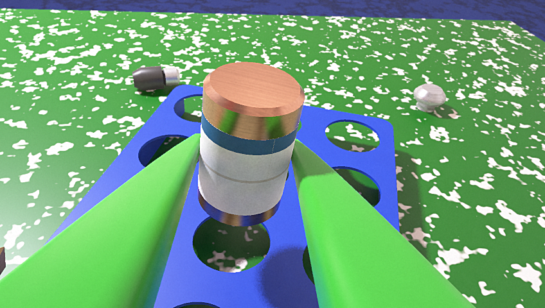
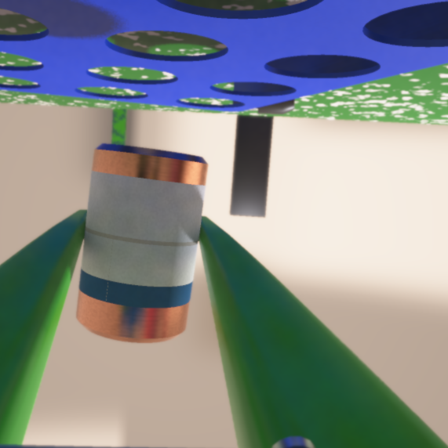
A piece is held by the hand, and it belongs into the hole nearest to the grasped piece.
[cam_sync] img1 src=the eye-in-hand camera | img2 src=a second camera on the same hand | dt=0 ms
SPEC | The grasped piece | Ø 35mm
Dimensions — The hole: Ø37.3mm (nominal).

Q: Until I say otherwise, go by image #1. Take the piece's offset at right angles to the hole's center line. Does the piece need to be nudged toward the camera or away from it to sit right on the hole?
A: Away from it
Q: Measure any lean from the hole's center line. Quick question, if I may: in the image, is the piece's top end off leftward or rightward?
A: It is off 4° rightward.
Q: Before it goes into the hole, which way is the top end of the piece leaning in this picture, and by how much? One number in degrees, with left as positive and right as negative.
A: -4°
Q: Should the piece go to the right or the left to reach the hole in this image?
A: The left
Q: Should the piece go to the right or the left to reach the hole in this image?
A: The left
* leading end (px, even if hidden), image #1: (239,197)
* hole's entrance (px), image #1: (231,239)
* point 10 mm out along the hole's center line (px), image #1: (232,225)
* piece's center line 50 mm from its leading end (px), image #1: (253,96)
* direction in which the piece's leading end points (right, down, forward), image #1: [-0.15, 0.77, 0.62]
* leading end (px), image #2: (152,150)
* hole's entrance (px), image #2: (166,47)
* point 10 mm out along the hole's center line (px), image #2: (164,81)
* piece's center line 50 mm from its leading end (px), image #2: (132,308)
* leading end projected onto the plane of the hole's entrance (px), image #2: (158,44)
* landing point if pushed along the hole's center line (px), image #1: (237,244)
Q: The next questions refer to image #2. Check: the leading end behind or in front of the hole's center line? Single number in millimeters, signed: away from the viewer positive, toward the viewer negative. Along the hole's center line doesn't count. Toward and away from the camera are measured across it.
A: -3
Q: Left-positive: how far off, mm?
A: 3 mm
